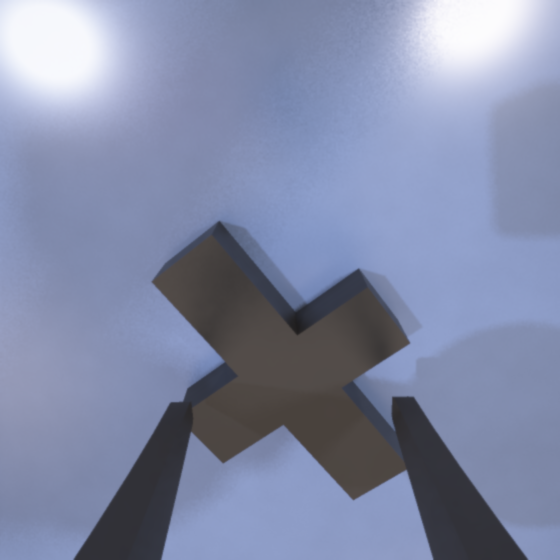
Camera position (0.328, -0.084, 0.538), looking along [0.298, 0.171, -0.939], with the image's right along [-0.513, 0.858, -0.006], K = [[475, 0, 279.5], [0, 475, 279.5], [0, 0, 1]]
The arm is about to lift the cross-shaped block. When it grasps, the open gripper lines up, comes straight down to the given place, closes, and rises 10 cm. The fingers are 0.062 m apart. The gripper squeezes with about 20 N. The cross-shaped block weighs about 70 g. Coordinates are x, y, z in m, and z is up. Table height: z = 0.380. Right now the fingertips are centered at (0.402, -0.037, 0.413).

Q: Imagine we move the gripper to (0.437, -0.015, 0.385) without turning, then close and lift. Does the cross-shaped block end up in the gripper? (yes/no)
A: no

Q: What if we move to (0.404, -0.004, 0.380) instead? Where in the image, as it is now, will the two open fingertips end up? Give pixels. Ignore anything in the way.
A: (280, 401) and (440, 397)

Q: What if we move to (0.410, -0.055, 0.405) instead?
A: (135, 387) and (326, 382)

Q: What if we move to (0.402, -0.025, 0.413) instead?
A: (225, 426) and (422, 421)

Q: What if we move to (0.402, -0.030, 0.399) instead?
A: (217, 393) and (399, 389)
